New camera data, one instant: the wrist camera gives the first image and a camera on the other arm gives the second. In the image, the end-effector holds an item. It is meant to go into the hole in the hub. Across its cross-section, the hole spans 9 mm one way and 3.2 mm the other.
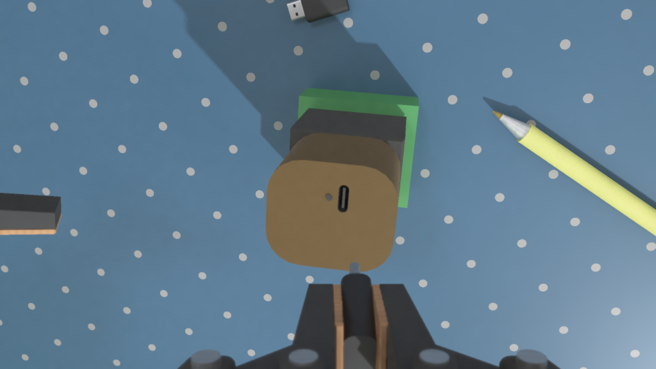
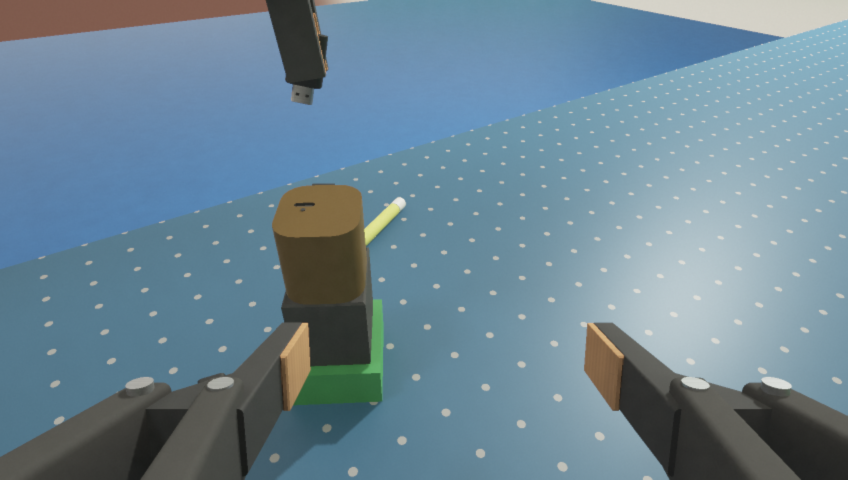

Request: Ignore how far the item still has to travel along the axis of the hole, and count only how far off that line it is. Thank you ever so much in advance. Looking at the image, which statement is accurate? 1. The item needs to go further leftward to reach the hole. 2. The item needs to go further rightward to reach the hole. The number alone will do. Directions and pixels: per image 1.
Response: 1
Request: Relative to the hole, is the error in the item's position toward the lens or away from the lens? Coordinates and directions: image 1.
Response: Away from the lens
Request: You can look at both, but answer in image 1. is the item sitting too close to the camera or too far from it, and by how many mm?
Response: too far from the camera, 2.1 mm
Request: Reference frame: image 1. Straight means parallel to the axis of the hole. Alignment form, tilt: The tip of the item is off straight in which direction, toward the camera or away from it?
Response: The tip is off straight by 11.3° toward the camera.
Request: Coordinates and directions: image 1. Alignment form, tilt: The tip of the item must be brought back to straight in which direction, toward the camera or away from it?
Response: The tip must be brought back 11.3° away from the camera.
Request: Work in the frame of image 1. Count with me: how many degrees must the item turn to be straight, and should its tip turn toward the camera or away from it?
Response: 11.3 degrees, away from the camera.
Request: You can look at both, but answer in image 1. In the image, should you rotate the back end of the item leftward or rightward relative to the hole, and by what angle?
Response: Leftward, 10.7°
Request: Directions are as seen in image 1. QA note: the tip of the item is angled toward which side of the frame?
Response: Left
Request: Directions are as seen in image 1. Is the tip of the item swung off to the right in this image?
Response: No.
